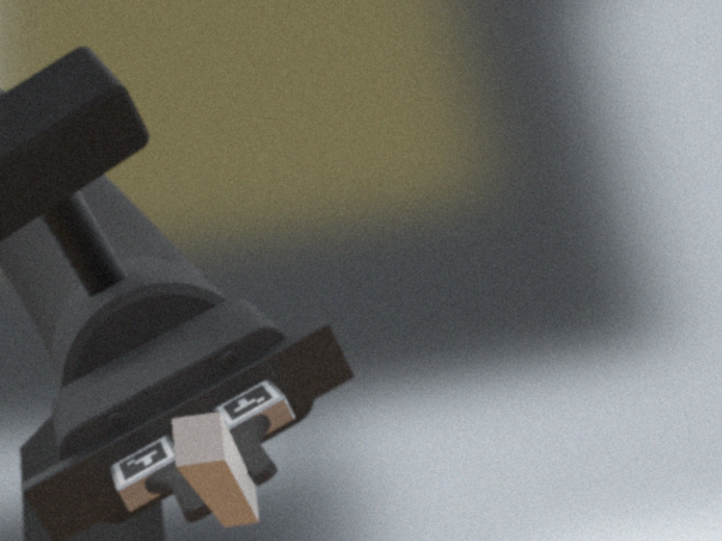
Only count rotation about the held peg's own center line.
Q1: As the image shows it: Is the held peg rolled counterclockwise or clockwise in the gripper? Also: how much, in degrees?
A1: 22 degrees clockwise
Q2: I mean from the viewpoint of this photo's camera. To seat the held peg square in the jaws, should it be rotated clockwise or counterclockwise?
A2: Counterclockwise
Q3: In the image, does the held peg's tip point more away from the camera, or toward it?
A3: Toward
